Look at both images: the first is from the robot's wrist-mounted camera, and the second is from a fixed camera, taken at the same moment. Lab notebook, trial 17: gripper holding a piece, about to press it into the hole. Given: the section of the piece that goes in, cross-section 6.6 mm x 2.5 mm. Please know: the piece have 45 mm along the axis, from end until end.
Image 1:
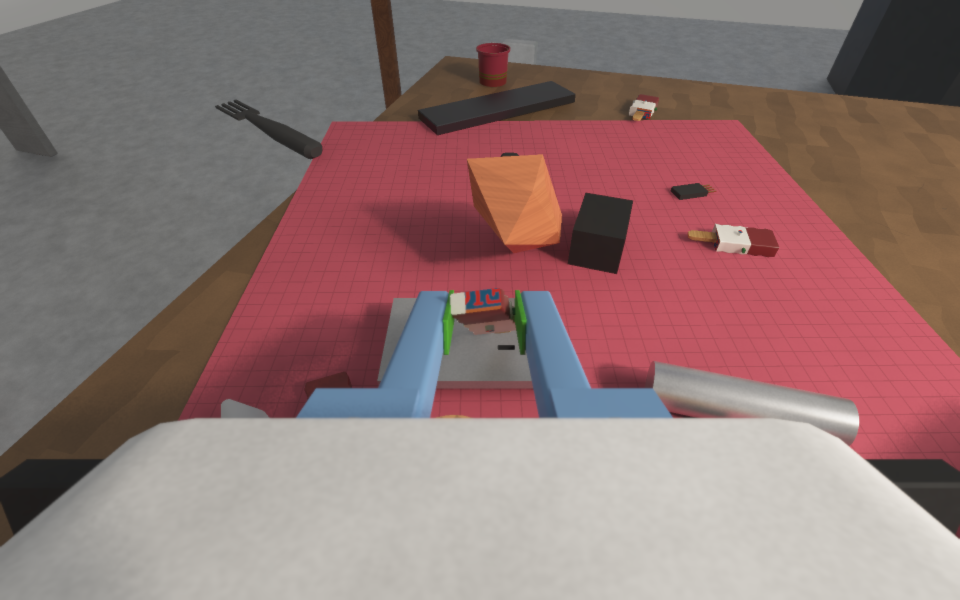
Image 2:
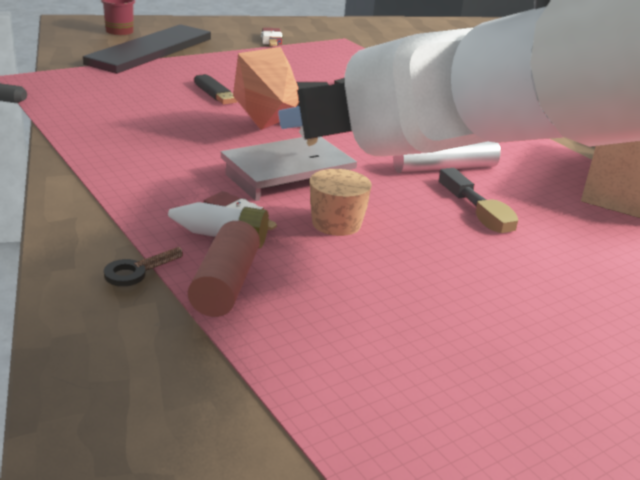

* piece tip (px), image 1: (503, 330)
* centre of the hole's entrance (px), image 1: (506, 347)
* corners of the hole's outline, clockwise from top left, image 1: (497, 344), (514, 344), (515, 350), (497, 350)
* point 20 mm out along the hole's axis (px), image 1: (507, 312)
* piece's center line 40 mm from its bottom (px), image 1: (479, 305)
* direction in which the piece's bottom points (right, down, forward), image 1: [0.23, 0.26, 0.94]
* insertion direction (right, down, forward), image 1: [0.00, 0.72, 0.69]
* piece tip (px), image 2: (311, 144)
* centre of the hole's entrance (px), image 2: (314, 156)
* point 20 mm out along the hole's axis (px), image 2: (316, 126)
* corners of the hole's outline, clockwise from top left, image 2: (308, 156), (317, 154), (320, 156), (310, 158)
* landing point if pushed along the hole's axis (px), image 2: (310, 155)
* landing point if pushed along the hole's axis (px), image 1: (503, 343)

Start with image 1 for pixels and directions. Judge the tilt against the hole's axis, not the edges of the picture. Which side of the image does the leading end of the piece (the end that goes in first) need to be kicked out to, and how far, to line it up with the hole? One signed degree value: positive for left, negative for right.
12°

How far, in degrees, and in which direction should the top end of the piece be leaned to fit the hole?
12° to the right

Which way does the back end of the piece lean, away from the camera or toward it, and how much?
Toward the camera, 31 degrees.

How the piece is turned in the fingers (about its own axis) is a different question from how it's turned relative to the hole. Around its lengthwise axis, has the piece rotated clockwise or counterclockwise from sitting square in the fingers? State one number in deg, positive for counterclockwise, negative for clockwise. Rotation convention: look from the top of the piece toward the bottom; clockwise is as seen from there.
+4

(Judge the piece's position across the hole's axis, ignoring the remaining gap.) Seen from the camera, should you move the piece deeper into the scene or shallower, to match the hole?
Shallower

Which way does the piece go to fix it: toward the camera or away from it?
Toward the camera, 2.3 mm.

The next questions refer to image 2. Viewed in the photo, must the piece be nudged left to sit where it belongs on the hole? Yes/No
No

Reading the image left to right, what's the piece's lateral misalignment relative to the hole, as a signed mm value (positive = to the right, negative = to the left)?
-2.4 mm
